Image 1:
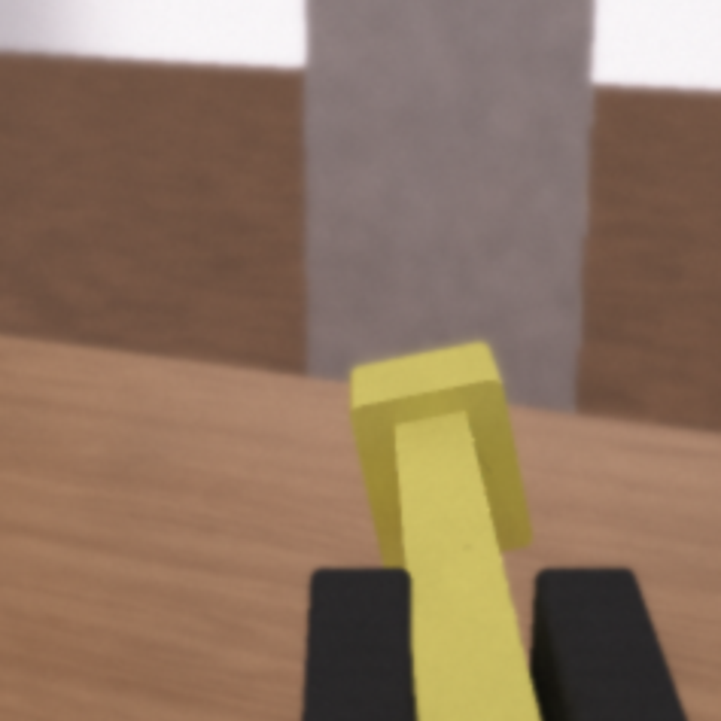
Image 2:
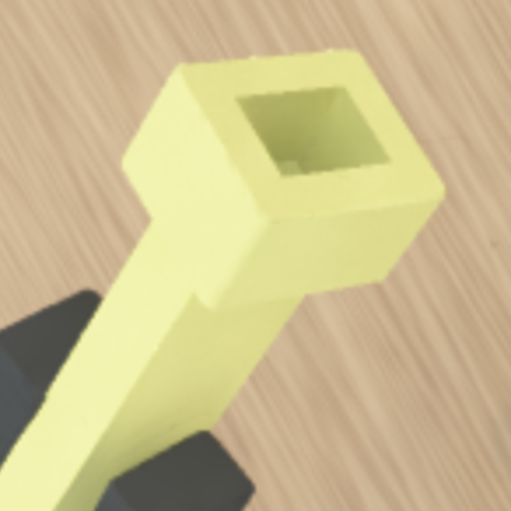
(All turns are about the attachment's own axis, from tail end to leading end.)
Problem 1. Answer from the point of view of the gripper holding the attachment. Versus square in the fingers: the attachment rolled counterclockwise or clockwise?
counterclockwise
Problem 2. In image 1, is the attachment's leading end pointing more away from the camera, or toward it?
away
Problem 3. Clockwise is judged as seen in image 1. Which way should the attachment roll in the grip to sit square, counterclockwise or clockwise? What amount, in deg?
12 deg clockwise
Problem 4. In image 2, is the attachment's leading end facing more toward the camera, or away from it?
toward
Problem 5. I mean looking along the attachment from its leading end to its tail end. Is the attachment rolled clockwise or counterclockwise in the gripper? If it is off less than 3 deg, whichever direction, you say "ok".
clockwise
